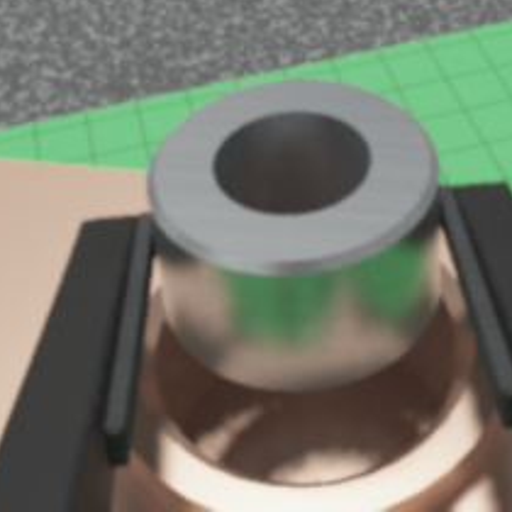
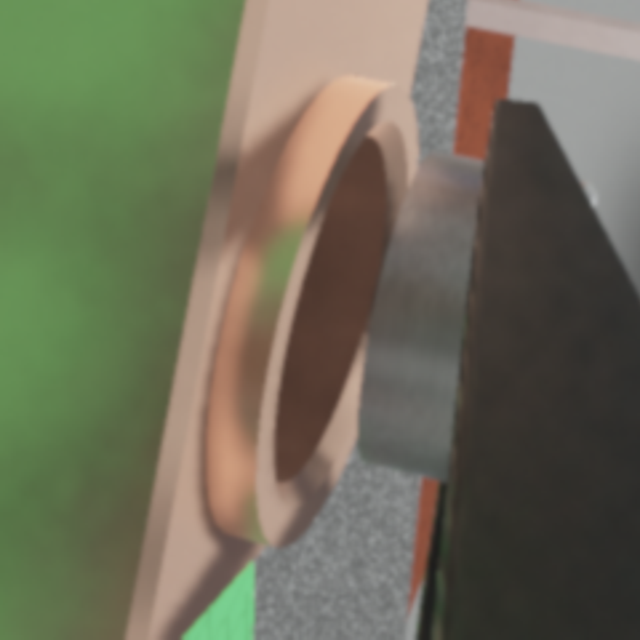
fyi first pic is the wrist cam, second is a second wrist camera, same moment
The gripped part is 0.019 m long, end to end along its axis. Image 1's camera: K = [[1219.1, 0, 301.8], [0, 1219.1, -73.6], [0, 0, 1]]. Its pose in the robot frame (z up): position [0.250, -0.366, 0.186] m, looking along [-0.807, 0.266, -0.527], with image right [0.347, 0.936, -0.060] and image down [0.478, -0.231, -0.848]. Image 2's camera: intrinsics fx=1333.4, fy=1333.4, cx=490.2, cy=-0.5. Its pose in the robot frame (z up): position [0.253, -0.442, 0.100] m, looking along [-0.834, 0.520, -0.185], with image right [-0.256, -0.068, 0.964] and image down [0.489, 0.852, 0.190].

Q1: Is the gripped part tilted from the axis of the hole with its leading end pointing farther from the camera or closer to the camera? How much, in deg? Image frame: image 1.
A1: Closer, 3°

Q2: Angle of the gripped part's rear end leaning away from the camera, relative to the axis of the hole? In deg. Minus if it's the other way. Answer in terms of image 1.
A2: 3

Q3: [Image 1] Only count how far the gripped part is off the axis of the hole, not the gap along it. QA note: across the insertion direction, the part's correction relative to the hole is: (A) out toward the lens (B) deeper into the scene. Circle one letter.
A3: A

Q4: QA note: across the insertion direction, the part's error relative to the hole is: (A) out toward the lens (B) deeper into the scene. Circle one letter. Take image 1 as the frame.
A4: B
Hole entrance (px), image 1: x=304, y=333
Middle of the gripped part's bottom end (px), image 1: x=301, y=277
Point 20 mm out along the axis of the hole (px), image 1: x=294, y=215
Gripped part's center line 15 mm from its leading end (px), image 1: x=293, y=184
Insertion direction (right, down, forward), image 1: [0.06, 0.85, 0.53]
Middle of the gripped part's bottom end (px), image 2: x=402, y=303
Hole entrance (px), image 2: x=348, y=309
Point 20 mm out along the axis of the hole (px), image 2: x=527, y=353
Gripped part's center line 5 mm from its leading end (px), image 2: x=446, y=312
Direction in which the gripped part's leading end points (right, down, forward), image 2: [-0.97, -0.18, 0.14]
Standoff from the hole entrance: 4.8 mm
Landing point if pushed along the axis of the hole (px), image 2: x=361, y=293
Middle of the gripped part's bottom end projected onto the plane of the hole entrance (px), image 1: x=304, y=304
